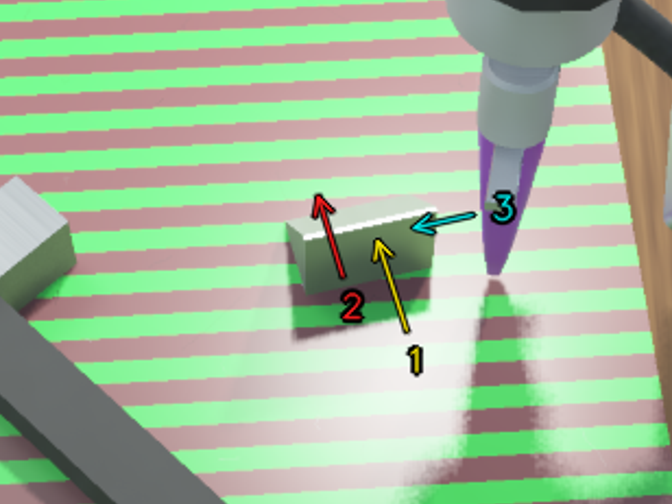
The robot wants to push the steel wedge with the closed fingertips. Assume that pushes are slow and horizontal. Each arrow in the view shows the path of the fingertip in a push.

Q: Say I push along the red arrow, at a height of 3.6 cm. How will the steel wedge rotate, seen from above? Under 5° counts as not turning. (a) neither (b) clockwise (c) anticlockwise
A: b
